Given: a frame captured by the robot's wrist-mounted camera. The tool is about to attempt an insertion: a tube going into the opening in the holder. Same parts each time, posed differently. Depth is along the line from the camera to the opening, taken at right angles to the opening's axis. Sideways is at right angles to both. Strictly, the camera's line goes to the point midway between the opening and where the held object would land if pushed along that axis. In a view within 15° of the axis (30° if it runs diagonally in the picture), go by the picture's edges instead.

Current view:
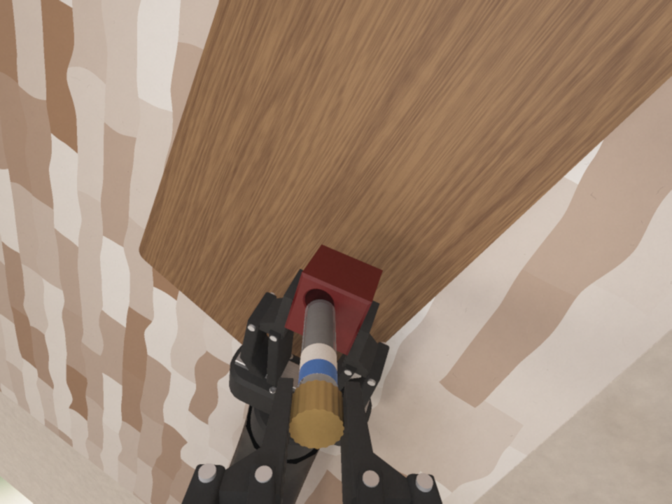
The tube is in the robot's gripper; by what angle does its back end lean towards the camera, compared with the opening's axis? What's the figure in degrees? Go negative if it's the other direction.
10
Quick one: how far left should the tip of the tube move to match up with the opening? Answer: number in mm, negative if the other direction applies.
2.9
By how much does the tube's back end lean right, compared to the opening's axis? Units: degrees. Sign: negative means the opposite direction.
14
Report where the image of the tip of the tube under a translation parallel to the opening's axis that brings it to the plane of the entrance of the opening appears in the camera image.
(322, 308)
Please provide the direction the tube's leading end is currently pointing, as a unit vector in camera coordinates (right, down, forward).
[-0.02, -0.42, 0.91]

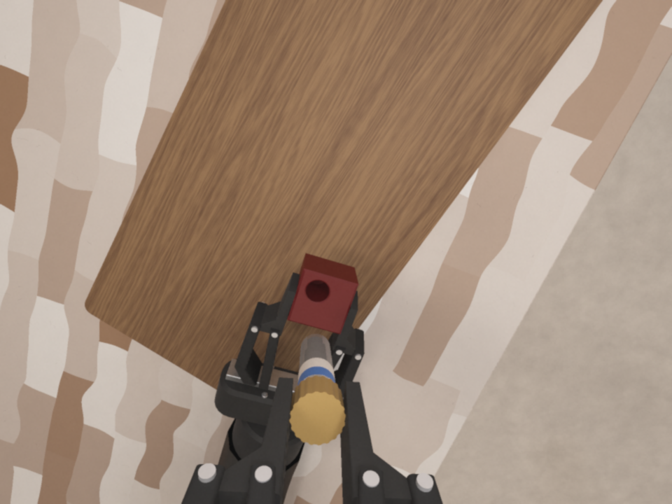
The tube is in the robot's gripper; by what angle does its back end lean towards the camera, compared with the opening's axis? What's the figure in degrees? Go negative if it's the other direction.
13
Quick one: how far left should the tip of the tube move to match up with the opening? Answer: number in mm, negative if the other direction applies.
-0.4
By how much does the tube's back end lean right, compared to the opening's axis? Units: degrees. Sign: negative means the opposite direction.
1
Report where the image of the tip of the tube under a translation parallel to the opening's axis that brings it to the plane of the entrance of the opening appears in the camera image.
(316, 300)
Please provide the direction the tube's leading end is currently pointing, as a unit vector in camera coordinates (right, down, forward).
[-0.06, -0.09, 0.99]

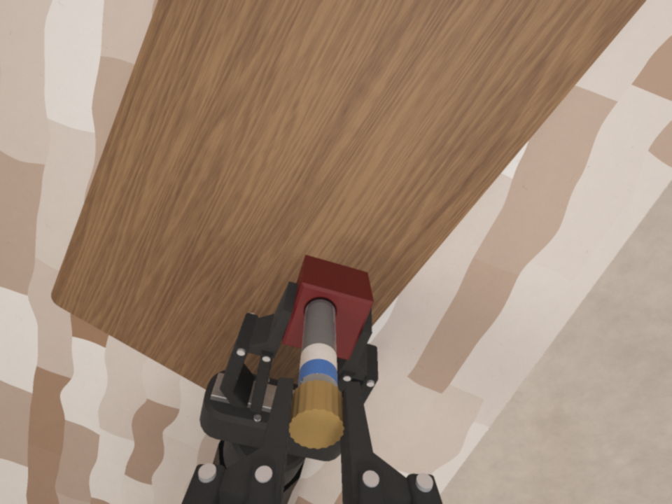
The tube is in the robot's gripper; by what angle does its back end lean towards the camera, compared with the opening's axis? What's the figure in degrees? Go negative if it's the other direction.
0
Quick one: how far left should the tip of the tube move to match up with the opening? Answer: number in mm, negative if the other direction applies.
0.0
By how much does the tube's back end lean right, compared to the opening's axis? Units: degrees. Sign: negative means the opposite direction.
0
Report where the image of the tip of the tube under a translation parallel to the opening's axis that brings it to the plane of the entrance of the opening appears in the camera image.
(320, 311)
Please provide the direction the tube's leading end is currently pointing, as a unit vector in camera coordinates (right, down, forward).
[-0.02, -0.42, 0.91]

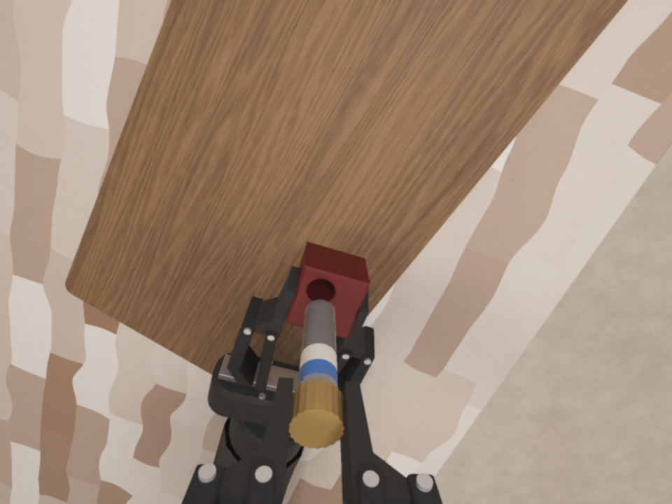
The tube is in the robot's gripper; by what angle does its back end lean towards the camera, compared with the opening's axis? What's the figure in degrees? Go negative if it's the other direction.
0
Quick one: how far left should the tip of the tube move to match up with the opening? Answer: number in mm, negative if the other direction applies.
0.0
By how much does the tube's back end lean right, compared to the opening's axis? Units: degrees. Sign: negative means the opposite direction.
0
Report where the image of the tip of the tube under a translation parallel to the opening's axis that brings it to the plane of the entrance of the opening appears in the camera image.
(320, 292)
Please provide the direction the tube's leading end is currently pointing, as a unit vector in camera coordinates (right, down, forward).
[-0.02, -0.42, 0.91]

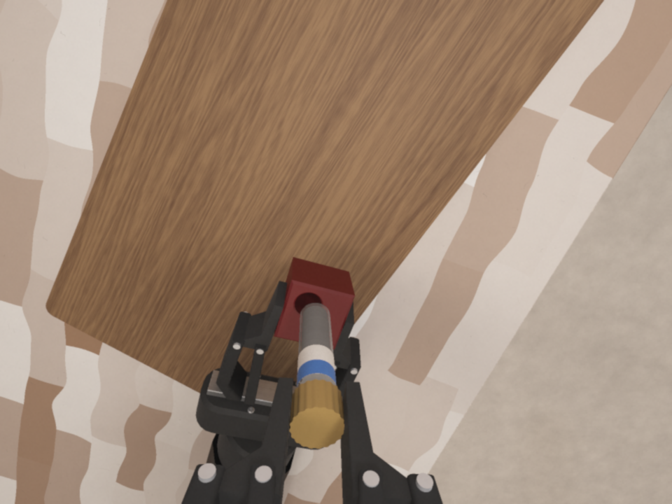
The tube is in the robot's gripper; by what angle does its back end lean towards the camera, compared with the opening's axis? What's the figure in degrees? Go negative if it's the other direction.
0
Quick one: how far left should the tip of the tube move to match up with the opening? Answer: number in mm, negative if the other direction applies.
3.7
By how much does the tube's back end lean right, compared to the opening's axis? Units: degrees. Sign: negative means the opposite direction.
-1
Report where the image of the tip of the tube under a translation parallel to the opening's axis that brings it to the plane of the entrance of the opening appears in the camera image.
(313, 292)
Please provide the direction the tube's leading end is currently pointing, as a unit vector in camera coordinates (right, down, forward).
[-0.06, -0.38, 0.92]

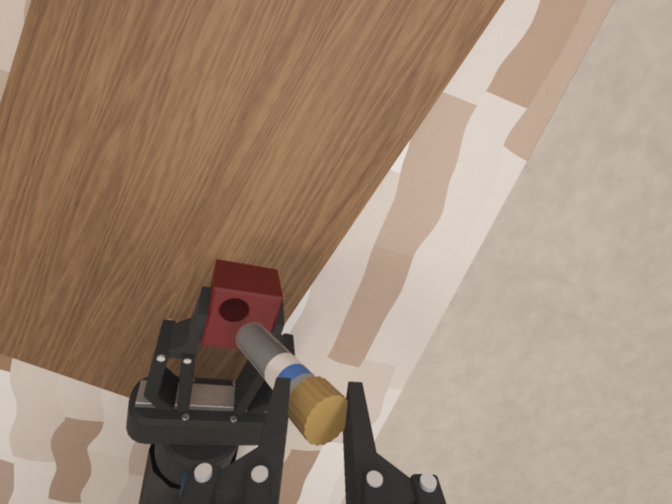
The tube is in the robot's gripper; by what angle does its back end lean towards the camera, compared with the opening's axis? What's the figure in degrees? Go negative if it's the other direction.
12
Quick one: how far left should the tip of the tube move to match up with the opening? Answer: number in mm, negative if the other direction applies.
7.8
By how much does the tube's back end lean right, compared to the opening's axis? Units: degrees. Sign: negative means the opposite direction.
20
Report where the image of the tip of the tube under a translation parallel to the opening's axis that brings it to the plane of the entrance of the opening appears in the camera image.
(248, 304)
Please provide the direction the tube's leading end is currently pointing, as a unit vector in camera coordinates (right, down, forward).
[-0.55, -0.23, 0.80]

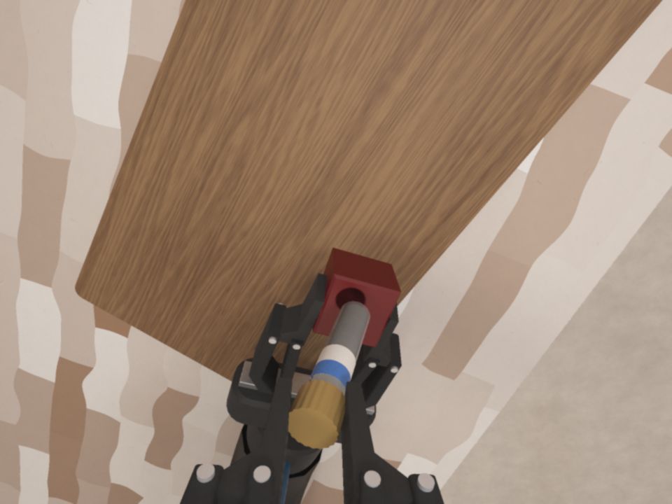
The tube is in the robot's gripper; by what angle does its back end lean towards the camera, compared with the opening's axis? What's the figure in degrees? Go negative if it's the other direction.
3
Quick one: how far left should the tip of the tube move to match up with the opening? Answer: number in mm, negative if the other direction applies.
1.9
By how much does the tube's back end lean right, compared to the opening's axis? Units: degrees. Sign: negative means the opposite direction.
-16
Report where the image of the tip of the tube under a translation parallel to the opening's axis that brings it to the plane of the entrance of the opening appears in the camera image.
(353, 298)
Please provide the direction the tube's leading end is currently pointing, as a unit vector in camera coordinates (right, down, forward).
[0.25, -0.41, 0.88]

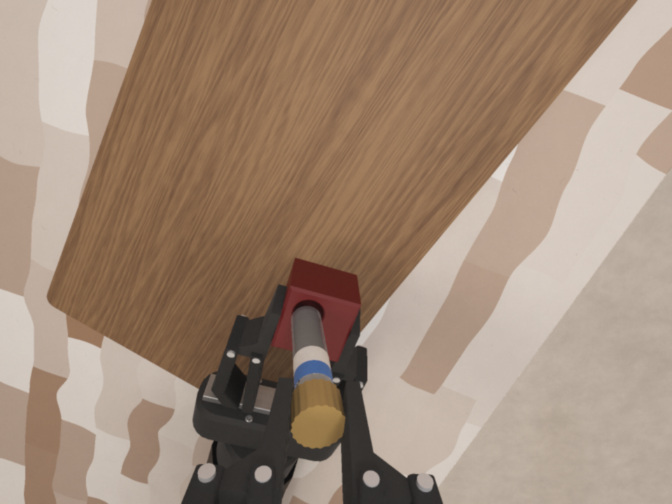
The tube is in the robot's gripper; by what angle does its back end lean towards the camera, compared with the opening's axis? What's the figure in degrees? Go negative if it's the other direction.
4
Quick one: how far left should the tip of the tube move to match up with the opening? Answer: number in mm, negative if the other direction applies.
-1.0
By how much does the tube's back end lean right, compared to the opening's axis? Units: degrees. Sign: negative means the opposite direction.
6
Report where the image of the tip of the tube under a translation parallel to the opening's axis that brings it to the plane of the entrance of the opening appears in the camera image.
(306, 315)
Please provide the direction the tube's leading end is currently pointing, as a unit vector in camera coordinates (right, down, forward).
[-0.13, -0.35, 0.93]
